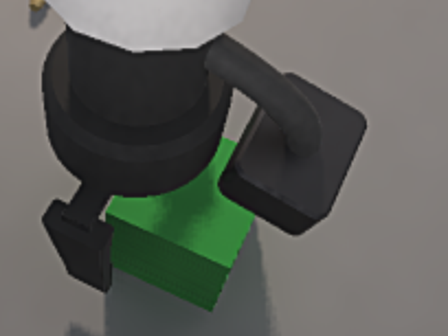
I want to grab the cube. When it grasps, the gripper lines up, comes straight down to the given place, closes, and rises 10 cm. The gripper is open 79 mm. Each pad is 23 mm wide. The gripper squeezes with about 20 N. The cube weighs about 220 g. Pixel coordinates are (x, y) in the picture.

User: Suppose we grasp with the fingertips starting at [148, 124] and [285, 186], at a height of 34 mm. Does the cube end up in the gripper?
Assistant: Yes
